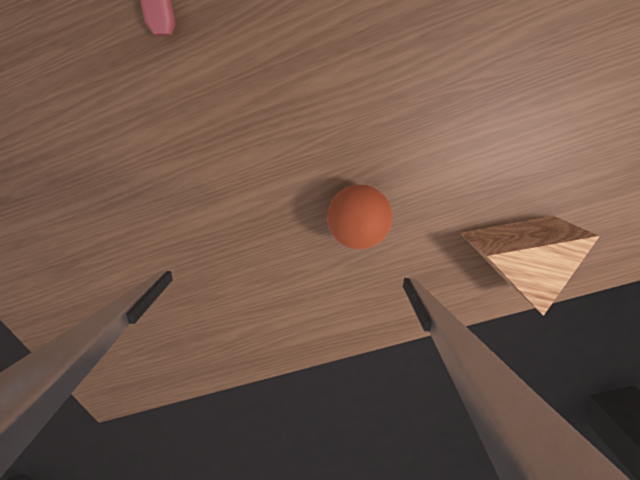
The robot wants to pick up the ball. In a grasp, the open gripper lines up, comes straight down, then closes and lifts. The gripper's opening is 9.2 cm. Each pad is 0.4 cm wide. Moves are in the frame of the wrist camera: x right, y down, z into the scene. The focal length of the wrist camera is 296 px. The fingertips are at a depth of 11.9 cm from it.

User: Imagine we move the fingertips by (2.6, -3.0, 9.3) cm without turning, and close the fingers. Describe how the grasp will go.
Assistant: It's held firmly, and lifts cleanly.

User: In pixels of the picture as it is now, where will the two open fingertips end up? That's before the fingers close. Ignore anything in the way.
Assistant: (274, 216) and (403, 221)
